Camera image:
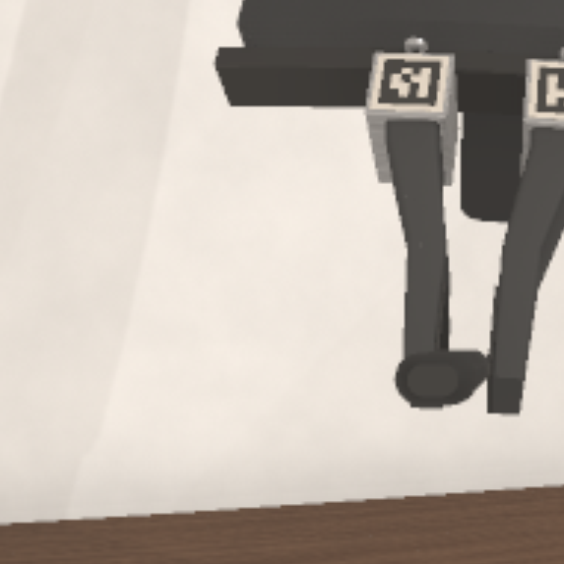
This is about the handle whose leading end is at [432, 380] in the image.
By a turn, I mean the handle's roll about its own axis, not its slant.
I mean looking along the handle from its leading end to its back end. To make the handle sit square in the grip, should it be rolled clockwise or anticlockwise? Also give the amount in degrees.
clockwise, 5 degrees

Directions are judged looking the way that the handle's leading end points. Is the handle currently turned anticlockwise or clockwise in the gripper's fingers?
clockwise
